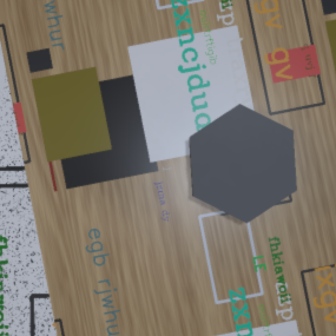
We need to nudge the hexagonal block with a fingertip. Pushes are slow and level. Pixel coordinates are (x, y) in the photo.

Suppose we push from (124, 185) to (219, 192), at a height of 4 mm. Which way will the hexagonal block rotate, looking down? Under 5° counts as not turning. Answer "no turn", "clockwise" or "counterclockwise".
counterclockwise
